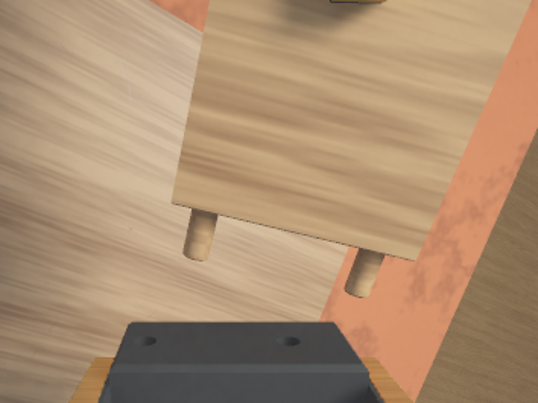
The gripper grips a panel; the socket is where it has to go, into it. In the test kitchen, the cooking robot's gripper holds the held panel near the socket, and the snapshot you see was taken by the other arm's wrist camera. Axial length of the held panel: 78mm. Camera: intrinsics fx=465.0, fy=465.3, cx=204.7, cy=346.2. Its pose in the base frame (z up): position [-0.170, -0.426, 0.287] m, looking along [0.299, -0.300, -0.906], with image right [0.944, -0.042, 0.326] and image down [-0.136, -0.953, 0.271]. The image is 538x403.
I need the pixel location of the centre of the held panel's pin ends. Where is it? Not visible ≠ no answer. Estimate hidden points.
(276, 275)

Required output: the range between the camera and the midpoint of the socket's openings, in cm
15.4 cm

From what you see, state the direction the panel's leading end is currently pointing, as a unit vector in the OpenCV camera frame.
[-0.23, 0.87, 0.44]

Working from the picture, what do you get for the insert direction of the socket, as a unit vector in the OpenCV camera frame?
[0.00, 0.91, 0.41]

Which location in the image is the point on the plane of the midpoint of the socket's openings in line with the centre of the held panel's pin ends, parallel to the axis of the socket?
(271, 357)

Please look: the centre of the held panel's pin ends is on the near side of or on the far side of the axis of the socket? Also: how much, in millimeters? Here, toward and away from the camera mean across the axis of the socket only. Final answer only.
near side, 10.9 mm

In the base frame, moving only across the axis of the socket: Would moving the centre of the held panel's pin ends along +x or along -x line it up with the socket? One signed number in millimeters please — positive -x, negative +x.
11.4

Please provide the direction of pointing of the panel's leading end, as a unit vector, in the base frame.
[-0.20, -0.95, -0.23]

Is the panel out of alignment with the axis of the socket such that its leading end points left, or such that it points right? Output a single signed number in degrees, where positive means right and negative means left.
-13

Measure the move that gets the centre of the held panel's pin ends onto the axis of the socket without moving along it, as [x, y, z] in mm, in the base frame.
[-11.4, 2.2, -16.9]

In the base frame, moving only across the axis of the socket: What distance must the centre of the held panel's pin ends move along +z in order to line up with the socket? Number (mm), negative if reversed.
-16.9

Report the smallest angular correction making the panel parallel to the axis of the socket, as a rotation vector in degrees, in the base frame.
[-6, -1, 11]

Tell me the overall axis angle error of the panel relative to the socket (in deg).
13°
